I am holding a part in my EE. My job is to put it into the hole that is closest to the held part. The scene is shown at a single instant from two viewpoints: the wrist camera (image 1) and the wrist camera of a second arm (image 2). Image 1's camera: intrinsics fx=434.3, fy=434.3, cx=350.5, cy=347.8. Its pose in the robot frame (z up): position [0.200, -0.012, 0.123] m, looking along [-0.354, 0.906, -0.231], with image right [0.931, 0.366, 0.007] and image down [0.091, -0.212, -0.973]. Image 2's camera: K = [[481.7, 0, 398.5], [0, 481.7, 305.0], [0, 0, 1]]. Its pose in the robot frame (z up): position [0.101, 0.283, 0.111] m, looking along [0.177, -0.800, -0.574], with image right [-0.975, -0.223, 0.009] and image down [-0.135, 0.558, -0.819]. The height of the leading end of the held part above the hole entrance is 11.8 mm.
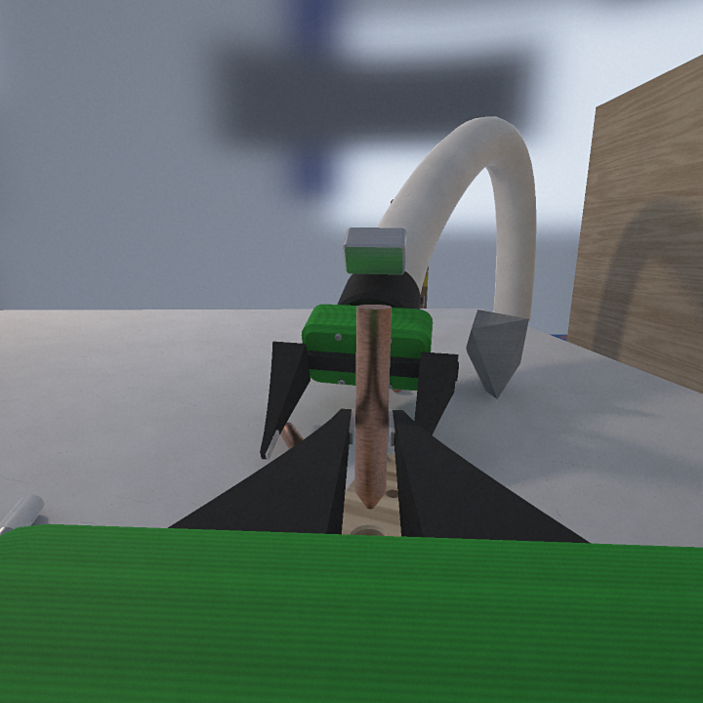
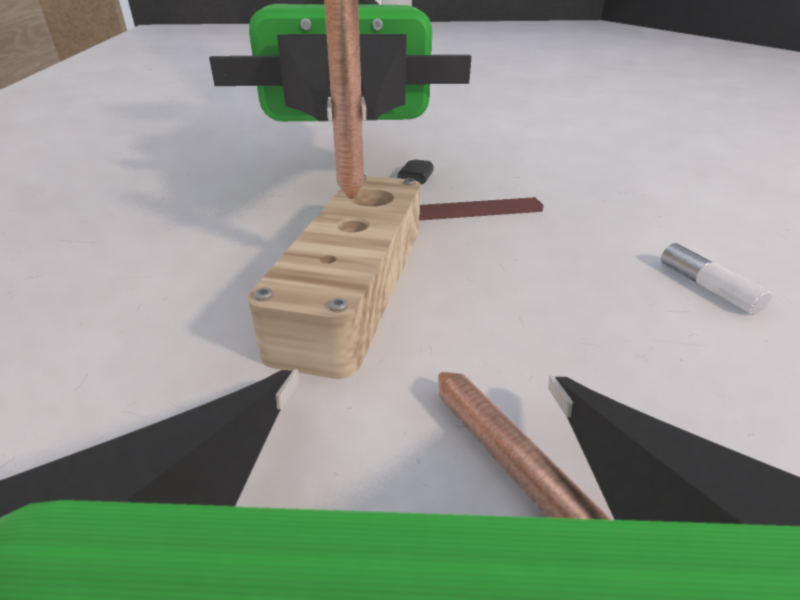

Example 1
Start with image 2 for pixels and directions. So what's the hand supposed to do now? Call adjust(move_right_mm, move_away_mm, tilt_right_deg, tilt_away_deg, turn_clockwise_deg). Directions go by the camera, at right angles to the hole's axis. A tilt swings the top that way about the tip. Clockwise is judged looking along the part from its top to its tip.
adjust(0.0, 0.2, 0, 0, 0)
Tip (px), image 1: (370, 506)
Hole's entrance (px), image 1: (369, 537)
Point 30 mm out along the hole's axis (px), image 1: (370, 457)
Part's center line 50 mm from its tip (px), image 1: (372, 364)
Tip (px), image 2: (351, 197)
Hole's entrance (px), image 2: (352, 224)
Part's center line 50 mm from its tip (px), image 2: (344, 54)
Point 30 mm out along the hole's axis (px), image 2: (349, 150)
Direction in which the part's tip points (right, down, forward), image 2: [-0.01, 0.82, 0.57]
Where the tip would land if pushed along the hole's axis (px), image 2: (352, 225)
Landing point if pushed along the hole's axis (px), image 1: (369, 537)
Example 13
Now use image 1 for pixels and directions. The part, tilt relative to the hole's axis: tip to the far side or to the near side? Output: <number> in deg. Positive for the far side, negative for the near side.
0
